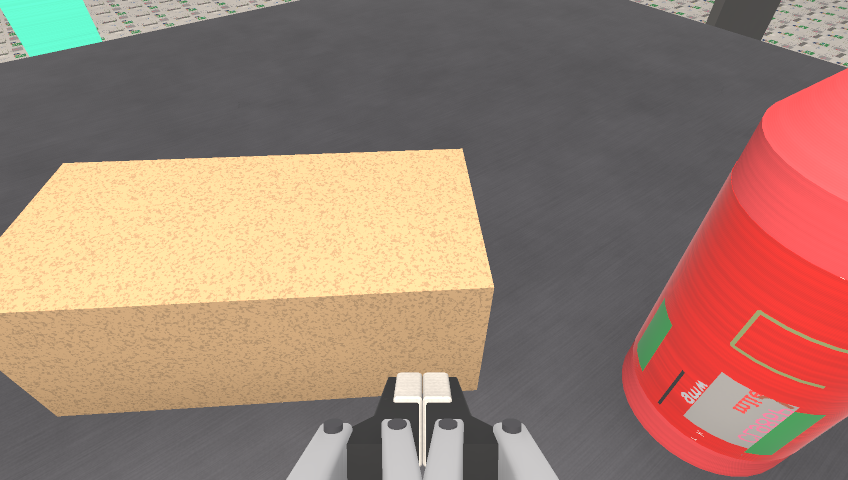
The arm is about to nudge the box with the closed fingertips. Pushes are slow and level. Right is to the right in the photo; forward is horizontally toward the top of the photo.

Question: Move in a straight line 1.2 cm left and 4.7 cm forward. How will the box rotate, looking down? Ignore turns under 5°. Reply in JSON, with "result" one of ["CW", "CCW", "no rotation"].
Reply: {"result": "CCW"}

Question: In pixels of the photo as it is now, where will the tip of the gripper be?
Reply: (391, 288)

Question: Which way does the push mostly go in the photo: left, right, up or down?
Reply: up

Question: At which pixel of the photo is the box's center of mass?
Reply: (269, 276)

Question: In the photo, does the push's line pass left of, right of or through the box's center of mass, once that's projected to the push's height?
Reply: Right of it
